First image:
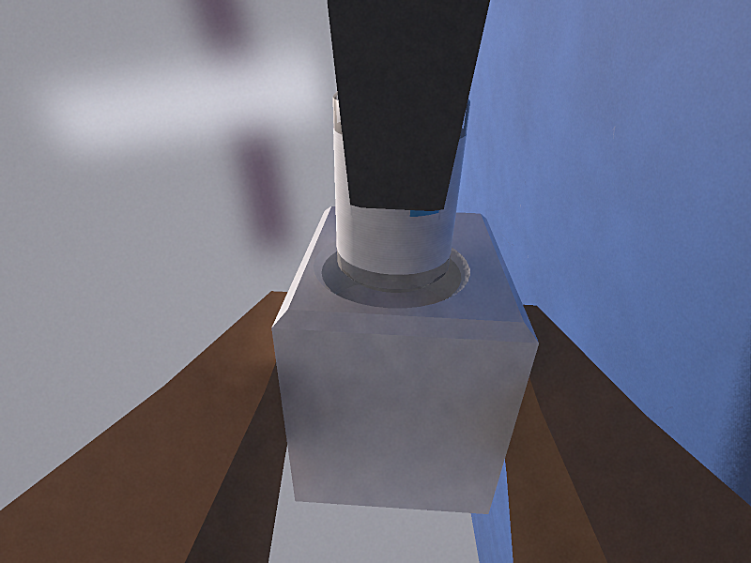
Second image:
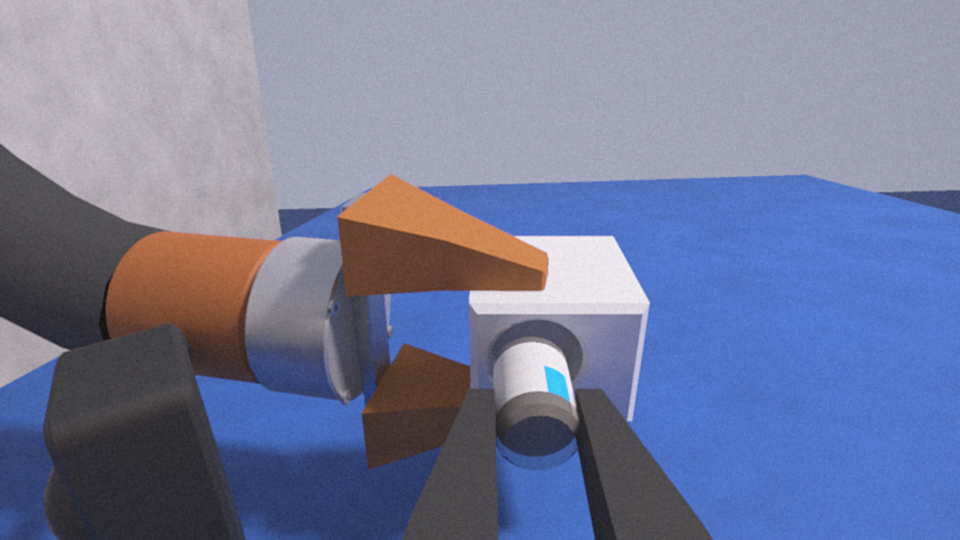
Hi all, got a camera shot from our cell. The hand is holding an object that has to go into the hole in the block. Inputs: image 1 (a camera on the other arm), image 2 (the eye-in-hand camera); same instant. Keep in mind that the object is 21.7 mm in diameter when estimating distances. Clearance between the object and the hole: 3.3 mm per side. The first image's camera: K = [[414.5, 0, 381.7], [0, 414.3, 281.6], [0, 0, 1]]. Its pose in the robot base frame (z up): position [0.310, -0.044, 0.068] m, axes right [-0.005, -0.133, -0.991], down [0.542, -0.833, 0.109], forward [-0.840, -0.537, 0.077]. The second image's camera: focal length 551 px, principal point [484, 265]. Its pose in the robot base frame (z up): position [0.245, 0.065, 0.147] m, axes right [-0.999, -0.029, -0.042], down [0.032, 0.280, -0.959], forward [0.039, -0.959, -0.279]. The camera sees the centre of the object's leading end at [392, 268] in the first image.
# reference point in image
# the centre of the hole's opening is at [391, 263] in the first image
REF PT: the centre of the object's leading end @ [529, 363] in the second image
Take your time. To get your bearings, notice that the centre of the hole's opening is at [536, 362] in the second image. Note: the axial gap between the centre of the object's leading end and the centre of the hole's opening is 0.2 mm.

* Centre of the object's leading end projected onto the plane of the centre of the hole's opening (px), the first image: [392, 269]
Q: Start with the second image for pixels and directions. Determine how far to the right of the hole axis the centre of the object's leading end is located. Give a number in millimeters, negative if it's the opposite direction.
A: -2.2
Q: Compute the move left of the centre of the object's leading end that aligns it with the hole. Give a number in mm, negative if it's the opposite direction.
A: -2.2
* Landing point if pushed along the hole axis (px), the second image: [529, 363]
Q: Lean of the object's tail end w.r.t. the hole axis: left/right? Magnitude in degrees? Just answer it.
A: 0 degrees
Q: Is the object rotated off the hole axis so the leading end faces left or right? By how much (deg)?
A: 0 degrees
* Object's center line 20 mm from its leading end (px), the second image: [534, 407]
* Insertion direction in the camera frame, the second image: [0.00, -0.43, 0.90]
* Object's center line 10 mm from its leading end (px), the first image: [395, 221]
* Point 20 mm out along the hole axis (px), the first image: [396, 165]
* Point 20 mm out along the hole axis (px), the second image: [543, 406]
